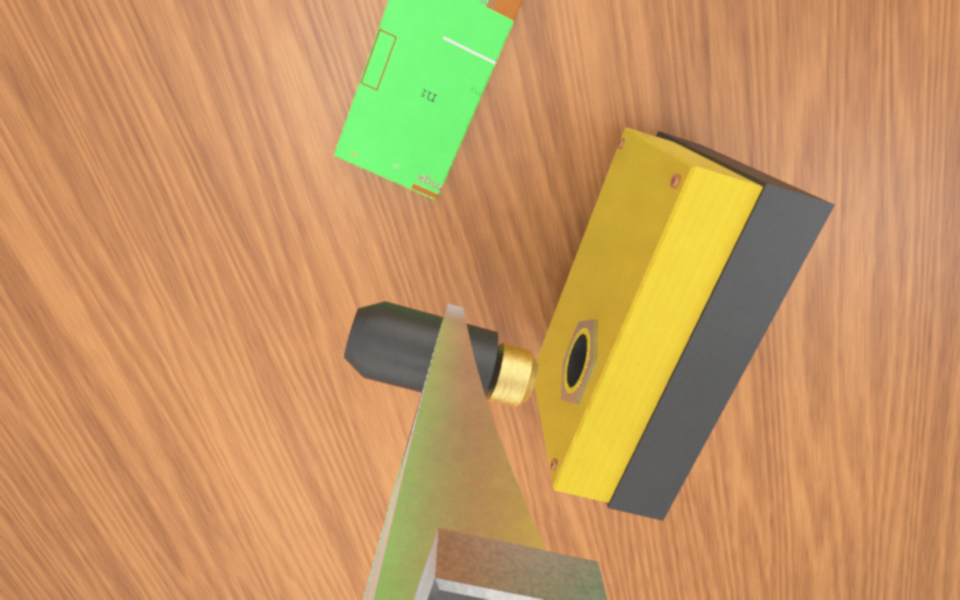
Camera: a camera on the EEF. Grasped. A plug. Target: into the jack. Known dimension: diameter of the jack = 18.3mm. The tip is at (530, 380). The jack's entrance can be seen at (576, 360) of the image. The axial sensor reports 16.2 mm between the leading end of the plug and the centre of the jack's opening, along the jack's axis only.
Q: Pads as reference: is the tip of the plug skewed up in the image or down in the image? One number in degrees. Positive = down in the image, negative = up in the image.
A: 1

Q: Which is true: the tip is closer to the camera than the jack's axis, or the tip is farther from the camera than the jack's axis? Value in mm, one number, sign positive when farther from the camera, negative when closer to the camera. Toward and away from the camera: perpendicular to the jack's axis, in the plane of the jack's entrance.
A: -11

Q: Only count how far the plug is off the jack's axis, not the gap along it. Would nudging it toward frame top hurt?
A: No

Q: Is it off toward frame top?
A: No

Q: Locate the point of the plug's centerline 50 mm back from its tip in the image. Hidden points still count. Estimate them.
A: (369, 337)

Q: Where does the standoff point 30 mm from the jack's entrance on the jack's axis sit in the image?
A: (489, 337)

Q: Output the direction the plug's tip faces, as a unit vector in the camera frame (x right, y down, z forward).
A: [0.95, 0.27, 0.13]

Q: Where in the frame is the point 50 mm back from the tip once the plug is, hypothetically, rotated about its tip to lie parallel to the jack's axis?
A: (368, 339)

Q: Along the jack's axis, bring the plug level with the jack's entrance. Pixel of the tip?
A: (580, 393)
